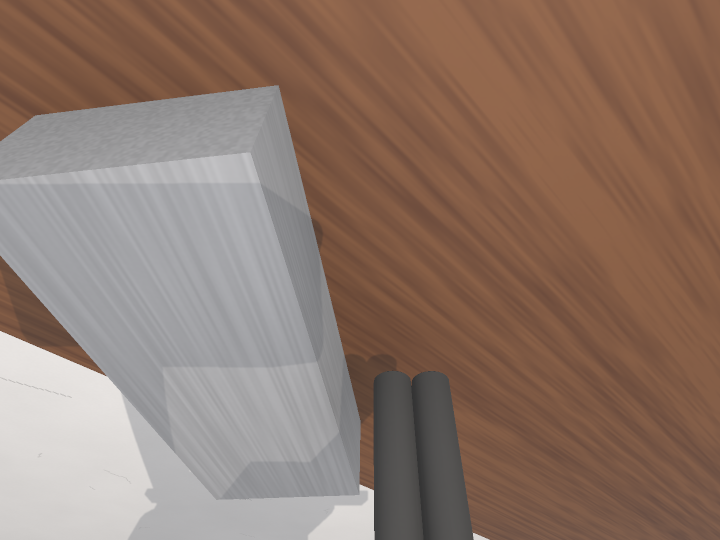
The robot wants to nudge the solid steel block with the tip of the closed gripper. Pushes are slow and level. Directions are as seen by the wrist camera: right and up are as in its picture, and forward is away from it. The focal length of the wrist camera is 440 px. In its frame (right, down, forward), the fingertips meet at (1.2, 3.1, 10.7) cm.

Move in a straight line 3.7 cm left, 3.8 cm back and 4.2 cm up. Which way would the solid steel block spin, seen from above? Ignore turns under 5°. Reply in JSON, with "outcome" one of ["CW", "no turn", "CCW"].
{"outcome": "CCW"}
